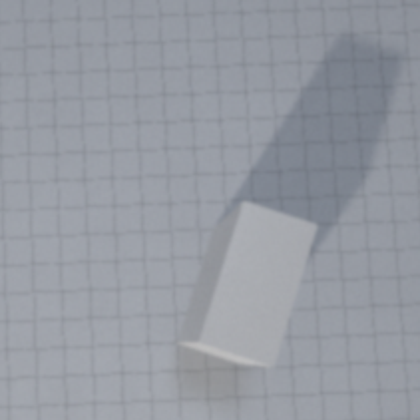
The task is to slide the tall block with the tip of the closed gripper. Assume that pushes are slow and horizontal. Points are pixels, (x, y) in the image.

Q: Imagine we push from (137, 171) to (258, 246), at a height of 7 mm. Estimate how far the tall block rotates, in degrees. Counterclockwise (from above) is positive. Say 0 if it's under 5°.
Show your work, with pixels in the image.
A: In the image, it goes mostly right.
The center of mass is at (240, 289). Projected to the push's height, it's at (228, 293).
The push's line passes above the center of mass.
Pushing right, above the center of mass, turns it clockwise.
Answer: -38
